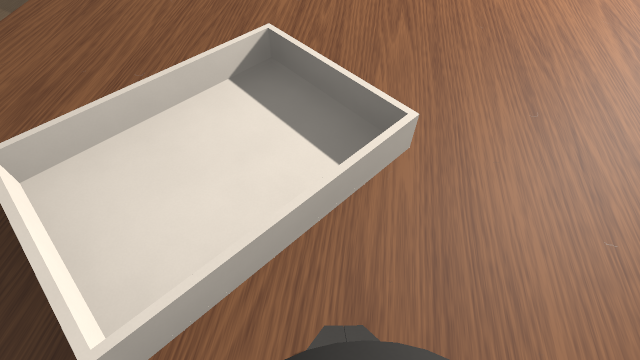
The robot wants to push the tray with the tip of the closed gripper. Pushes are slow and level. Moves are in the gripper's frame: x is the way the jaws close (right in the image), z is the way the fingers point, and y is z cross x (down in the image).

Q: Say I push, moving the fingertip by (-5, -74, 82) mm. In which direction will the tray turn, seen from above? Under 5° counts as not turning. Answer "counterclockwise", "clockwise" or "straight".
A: counterclockwise
